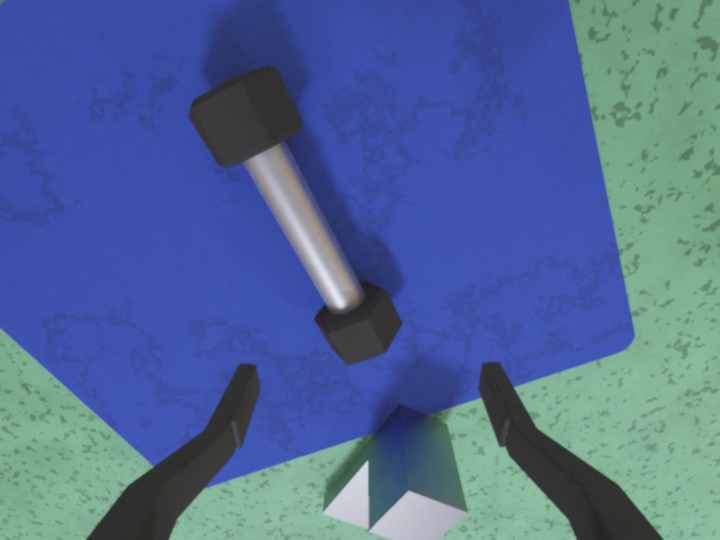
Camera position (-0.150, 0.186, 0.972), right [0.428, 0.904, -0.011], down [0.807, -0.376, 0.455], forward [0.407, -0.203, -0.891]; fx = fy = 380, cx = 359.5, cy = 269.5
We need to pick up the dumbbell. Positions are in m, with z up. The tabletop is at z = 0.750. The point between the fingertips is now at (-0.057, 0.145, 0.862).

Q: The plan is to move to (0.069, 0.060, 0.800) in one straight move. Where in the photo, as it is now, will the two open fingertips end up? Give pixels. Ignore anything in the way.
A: (274, 476) and (393, 475)

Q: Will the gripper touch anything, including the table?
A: Yes.

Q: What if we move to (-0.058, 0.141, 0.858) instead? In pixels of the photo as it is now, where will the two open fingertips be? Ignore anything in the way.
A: (251, 371) and (466, 369)

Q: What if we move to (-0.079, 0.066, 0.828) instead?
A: (111, 348) and (286, 347)
